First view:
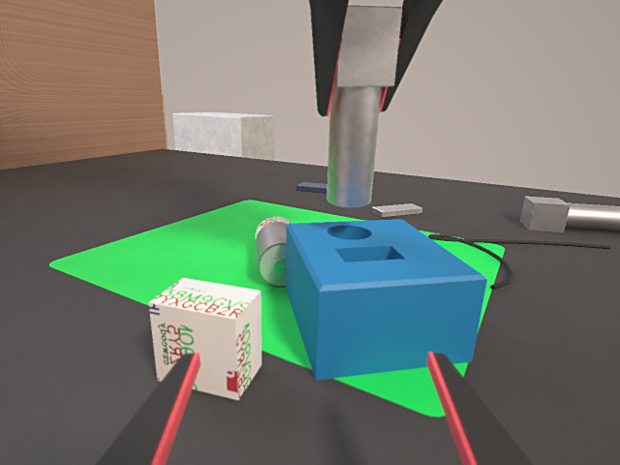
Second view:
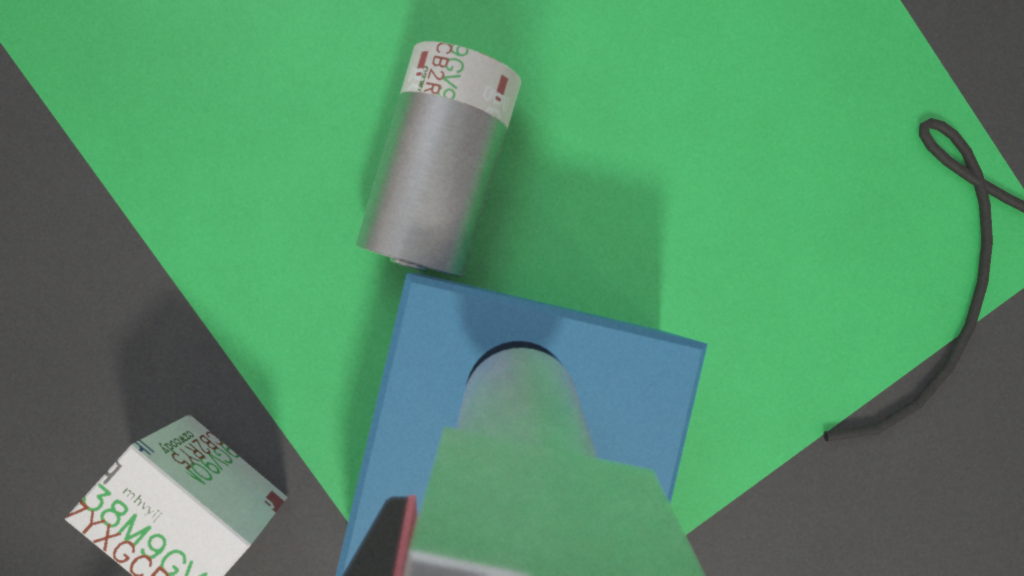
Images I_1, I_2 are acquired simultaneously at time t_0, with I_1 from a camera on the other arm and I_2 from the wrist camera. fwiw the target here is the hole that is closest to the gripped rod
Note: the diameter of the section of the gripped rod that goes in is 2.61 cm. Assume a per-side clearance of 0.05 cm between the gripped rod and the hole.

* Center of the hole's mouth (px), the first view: [349, 232]
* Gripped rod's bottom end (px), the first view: [348, 199]
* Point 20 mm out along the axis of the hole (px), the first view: [351, 199]
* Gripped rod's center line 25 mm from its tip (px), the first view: [351, 157]
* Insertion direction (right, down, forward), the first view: [-0.03, 0.95, 0.32]
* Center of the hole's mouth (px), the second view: [518, 393]
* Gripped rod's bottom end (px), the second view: [520, 404]
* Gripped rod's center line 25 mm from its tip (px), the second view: [522, 443]
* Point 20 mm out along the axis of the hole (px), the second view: [525, 408]
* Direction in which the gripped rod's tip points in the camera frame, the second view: [0.01, -0.13, 0.99]
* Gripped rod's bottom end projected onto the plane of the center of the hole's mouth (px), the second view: [514, 389]
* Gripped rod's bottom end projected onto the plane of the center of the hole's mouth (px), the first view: [346, 231]
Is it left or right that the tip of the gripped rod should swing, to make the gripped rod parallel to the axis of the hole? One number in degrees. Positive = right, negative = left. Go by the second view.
-4.1
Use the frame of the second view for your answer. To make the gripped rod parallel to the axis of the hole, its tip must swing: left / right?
Left
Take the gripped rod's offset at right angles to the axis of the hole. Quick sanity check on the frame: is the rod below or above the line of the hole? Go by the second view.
Above
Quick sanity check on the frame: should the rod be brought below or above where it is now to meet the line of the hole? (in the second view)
Below
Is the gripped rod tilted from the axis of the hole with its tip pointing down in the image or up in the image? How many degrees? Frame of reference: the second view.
Up, 7.1°
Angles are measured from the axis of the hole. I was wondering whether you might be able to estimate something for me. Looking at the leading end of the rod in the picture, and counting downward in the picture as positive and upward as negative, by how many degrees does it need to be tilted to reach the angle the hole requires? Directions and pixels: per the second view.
+7.1°
